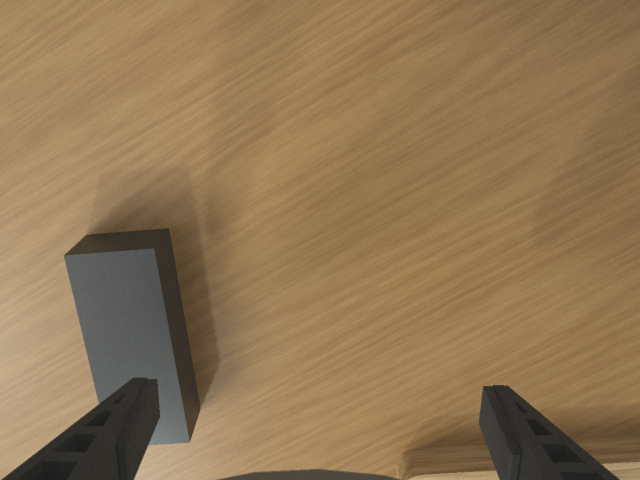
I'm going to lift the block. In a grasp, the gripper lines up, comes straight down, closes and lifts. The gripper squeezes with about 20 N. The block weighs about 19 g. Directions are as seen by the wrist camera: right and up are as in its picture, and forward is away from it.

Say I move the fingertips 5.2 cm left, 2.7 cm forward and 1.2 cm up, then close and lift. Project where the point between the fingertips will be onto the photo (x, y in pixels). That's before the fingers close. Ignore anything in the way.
(136, 332)

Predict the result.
It's held firmly, and lifts cleanly.
